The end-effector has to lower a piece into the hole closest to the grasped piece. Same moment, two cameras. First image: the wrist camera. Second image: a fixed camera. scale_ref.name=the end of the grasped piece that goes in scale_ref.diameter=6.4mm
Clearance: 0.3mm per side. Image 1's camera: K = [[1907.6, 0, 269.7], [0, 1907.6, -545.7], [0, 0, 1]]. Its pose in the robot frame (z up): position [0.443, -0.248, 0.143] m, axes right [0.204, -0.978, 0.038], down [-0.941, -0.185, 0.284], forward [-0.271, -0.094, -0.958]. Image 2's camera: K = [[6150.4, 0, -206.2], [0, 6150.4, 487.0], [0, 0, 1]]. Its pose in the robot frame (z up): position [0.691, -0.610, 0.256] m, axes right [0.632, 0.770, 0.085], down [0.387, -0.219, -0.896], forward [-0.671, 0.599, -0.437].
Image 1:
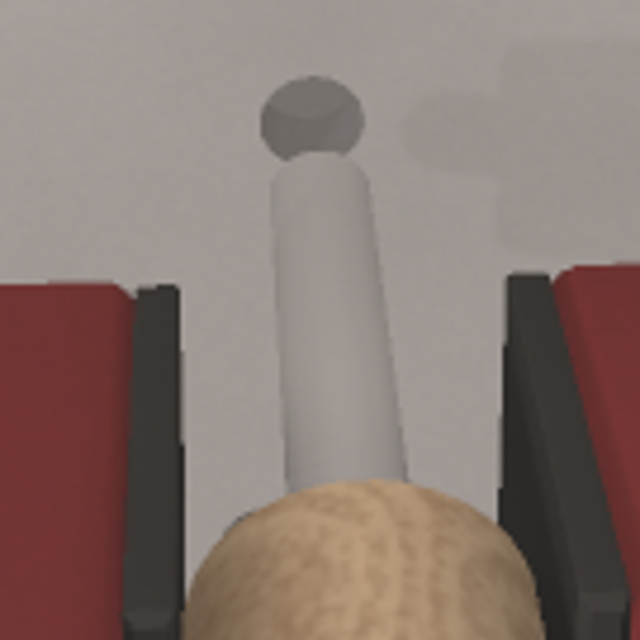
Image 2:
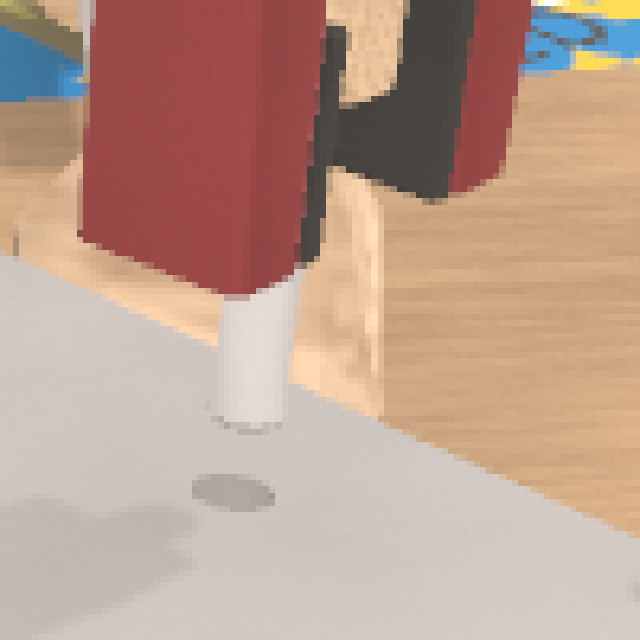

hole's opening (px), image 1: [312, 122]
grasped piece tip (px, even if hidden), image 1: [319, 184]
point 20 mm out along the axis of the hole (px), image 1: [332, 337]
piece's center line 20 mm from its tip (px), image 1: [341, 425]
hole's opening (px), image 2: [232, 492]
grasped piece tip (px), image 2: [245, 420]
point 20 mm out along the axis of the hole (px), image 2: [261, 276]
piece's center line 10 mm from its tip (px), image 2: [259, 311]
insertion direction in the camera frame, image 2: [-0.09, 0.90, 0.44]
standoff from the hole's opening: 0.7 cm
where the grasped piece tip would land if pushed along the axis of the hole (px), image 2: [235, 493]
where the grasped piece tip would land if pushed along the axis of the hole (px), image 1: [312, 118]
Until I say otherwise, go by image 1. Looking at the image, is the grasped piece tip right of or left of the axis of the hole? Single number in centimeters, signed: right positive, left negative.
0.0
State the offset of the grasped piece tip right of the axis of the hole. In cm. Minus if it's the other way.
0.0
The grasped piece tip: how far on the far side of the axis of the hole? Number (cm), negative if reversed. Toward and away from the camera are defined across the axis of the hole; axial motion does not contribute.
0.0
